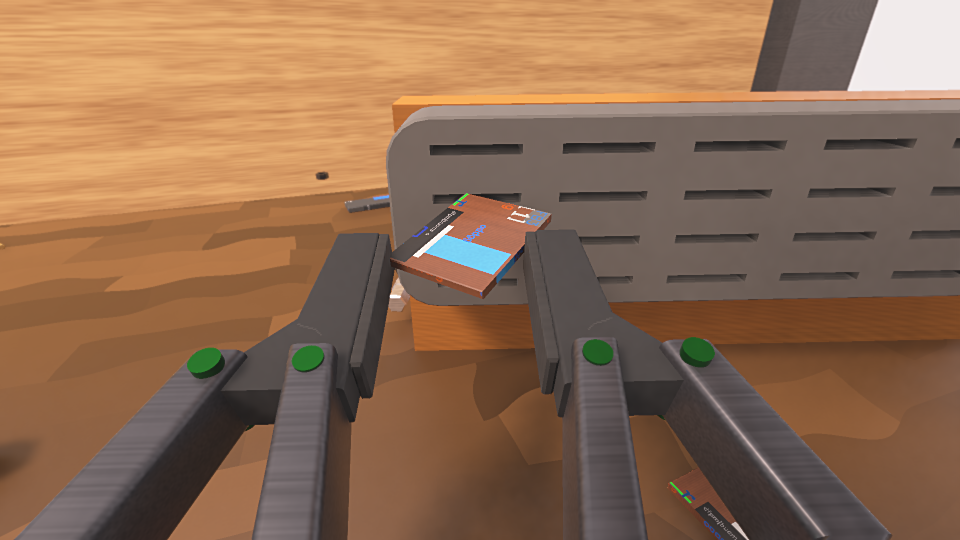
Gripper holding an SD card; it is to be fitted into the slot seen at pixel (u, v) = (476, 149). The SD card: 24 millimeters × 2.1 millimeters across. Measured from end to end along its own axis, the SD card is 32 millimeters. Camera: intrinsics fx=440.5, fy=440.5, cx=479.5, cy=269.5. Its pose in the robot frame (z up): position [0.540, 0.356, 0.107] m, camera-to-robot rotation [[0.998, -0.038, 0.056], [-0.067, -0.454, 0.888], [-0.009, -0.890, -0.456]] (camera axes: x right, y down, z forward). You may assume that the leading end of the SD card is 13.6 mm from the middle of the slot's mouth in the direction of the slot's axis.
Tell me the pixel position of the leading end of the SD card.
(507, 206)
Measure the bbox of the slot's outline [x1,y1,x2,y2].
[429, 143, 523, 155]
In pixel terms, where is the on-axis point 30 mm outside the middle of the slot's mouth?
(478, 181)
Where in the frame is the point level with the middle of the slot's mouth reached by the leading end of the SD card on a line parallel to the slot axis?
(503, 190)
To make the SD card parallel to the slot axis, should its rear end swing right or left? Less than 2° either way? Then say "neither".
right
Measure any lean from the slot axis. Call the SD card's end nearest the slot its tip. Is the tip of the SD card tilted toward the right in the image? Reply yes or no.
yes
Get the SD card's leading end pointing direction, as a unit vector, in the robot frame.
[0.57, 0.80, 0.18]
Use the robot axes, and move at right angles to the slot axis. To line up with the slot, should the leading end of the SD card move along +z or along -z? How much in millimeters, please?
+z, 11.1 mm
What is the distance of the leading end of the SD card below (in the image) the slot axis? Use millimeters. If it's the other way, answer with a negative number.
11.1
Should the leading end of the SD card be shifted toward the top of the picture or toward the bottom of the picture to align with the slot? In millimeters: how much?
up, 11.1 mm
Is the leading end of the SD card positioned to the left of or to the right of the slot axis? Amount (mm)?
right, 7.4 mm
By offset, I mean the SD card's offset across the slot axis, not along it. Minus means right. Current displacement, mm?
-7.4 mm
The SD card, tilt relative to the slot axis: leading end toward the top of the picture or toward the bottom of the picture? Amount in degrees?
up, 11°
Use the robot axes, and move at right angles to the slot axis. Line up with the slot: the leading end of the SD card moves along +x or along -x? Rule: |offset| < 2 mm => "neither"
-x
